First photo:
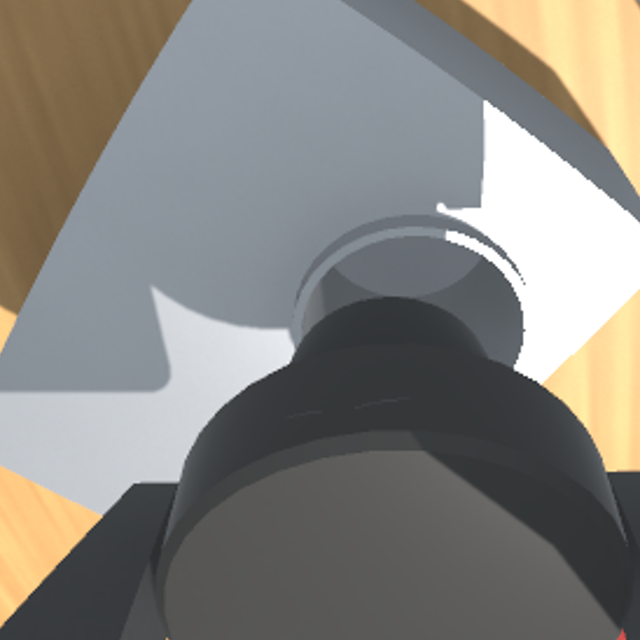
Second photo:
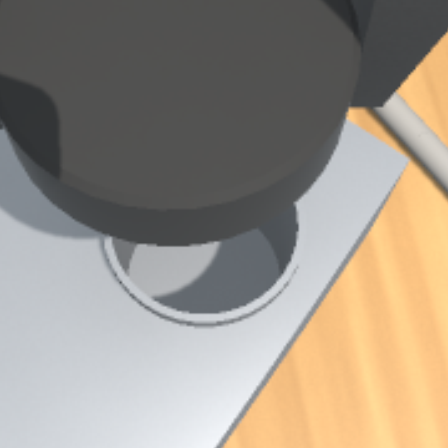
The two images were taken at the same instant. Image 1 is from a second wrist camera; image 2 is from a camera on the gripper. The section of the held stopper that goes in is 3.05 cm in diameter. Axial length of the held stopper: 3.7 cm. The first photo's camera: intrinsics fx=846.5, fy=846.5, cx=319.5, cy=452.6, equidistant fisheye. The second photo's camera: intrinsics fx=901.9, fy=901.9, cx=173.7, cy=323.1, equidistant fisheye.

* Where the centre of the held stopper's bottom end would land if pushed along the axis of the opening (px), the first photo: (387, 313)
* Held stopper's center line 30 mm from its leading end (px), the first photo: (394, 571)
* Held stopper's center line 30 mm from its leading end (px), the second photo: (173, 61)
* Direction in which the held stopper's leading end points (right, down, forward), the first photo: [0.05, -0.64, 0.77]
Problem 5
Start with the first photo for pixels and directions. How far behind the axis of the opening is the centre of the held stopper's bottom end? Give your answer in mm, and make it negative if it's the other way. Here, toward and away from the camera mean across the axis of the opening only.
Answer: -3.9
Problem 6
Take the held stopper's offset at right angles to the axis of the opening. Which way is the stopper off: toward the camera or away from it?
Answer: Toward the camera, 3.9 mm.
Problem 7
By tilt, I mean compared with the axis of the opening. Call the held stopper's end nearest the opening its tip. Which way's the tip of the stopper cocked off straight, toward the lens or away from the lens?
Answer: Away
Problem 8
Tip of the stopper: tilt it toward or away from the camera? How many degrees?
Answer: Toward, 2°
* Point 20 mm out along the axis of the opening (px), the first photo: (420, 428)
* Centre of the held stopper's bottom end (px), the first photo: (389, 385)
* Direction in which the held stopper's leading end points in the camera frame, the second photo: [0.03, 0.25, 0.97]
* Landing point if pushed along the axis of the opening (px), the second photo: (181, 202)
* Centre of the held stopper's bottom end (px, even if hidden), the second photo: (179, 165)
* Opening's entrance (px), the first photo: (413, 335)
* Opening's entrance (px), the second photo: (204, 222)
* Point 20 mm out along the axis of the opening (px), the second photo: (204, 178)
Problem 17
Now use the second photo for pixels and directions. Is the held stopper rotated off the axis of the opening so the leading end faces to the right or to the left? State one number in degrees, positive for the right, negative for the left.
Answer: 0
